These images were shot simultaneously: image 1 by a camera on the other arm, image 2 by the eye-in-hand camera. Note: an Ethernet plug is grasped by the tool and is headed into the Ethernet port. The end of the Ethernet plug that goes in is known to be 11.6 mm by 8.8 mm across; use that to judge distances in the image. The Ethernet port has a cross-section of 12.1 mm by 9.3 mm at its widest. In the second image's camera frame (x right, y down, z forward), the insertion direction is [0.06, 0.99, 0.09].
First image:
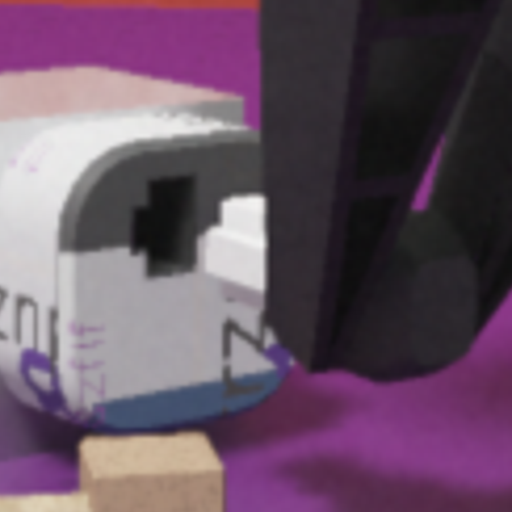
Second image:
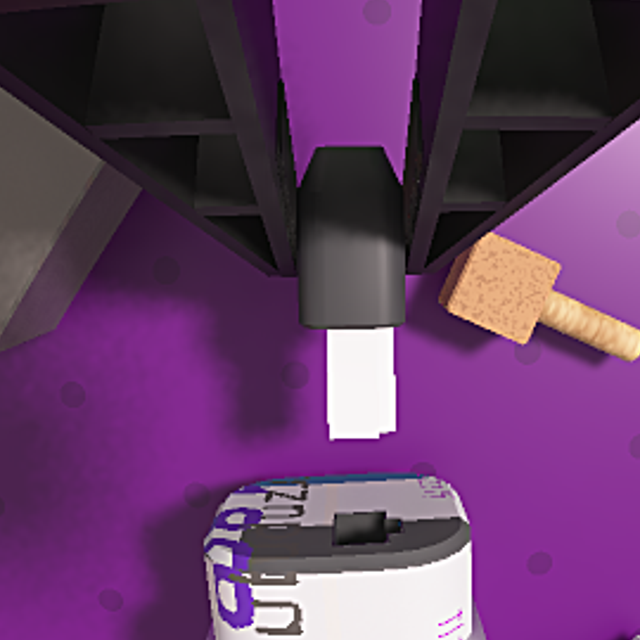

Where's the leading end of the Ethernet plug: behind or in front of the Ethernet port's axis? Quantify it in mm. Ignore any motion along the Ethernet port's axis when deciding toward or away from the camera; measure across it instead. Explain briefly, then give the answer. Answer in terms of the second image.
The second image: leading end at x=354, y=428, Ethernet port at x=360, y=528
The first image: leading end at x=243, y=245, Ethernet port at x=171, y=225
Let g be the gap along the axis, d the offset away from the second image's camera, and s the offset to the right in the second image
s ≈ 0.0 mm
In the second image it looks 13.8 mm out along the axis: 0.93 g + 0.37 d = 13.8
In the first image it looks 0.0 mm across the axis (down is positive): 0.94 d + 0.33 s = 0.0
Solving: g = 14.8 mm, d = 0.0 mm
So: 0.0 mm

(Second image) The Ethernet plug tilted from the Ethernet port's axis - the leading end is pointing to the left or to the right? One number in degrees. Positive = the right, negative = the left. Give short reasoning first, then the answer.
Leading end at x=354, y=428
30 mm back along its center line: x=350, y=211
If it were straight, that would be at x=341, y=211
The difference has a component of 9.0 px to the right
At about 7.42 px/mm, that's 9.0 / 7.42 = 1.2 mm
Its tail end leans asin(1.2 / 30) = 2° that way, so its leading end points to the left
So: -2
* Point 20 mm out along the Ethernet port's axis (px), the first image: x=268, y=252
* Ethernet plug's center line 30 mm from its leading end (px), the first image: x=397, y=295
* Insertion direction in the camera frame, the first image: [-0.64, -0.10, 0.76]
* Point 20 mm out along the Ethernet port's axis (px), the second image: x=352, y=392
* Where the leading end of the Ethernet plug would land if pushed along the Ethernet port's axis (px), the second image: x=360, y=528
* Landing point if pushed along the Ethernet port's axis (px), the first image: x=171, y=225
